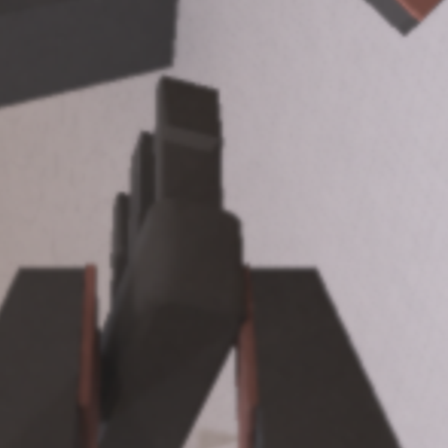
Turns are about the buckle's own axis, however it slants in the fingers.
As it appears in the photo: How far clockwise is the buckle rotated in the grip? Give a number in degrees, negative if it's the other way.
17
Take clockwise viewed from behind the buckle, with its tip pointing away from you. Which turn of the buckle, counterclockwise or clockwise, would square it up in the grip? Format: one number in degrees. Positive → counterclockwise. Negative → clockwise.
17
